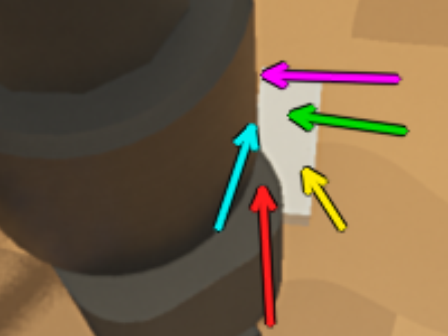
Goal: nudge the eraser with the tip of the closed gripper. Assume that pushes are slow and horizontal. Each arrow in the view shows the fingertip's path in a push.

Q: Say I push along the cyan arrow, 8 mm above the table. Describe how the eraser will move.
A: It slides along with almost no turn.
